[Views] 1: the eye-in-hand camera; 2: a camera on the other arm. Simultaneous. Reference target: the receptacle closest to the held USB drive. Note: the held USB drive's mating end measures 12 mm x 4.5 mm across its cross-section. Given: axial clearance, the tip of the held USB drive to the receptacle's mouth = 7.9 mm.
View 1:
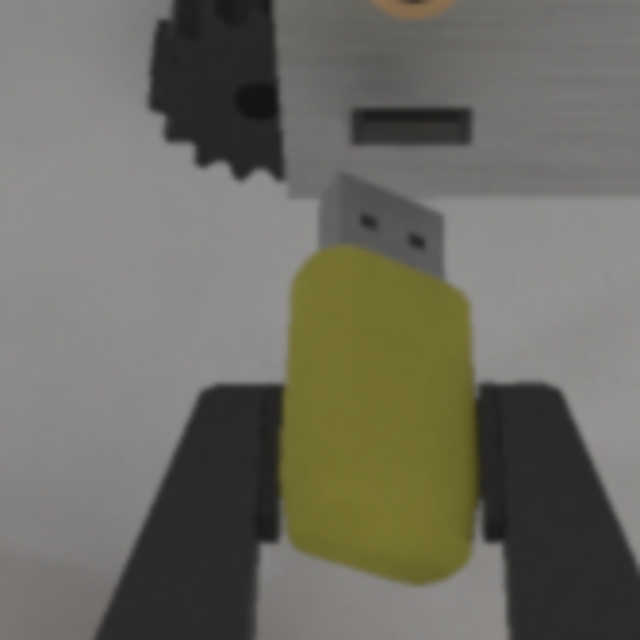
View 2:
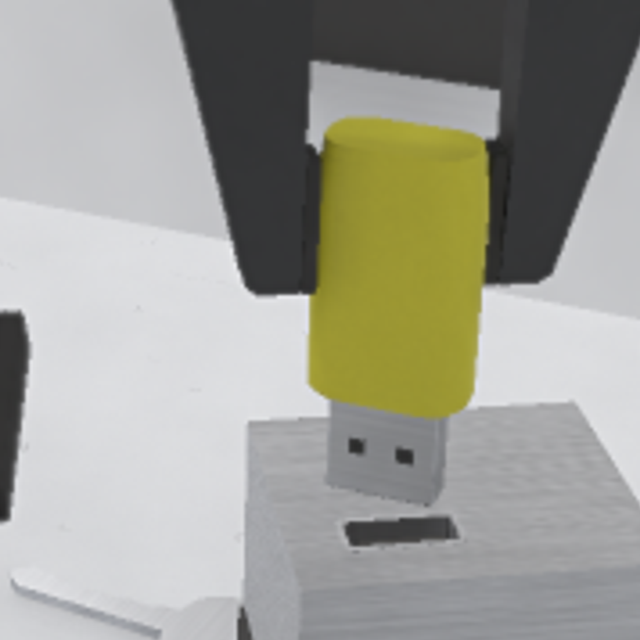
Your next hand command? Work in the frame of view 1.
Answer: Roll the held USB drive 30° anticlockwise, as seen from its back end. Move the held USB drive 3.1 mm to the right and 3.2 mm toward the viewer. Then slide it straight in.
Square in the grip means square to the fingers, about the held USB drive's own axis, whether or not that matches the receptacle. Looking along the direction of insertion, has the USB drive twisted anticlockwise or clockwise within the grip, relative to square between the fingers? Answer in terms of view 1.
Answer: clockwise
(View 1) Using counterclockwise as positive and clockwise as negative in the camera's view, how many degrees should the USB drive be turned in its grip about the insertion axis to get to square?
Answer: +30°
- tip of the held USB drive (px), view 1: (381, 204)
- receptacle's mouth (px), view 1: (411, 126)
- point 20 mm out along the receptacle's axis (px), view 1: (414, 271)
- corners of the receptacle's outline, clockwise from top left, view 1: (349, 107), (474, 107), (472, 145), (350, 145)
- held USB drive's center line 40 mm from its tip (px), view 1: (380, 545)
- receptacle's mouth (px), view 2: (401, 531)
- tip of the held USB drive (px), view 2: (384, 487)
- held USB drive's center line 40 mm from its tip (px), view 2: (404, 138)
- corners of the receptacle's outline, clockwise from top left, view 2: (341, 523), (450, 515), (461, 539), (350, 547)
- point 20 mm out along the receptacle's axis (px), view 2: (411, 371)
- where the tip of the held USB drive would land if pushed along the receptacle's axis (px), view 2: (380, 549)
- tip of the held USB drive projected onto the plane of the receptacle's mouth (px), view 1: (381, 151)
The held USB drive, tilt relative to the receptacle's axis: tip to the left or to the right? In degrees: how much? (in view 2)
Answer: 0°
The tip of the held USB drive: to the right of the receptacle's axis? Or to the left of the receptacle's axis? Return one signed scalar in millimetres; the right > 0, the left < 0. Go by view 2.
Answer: -2.1
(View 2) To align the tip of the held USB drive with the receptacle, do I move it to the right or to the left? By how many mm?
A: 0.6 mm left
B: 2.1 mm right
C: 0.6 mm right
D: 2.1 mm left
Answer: B
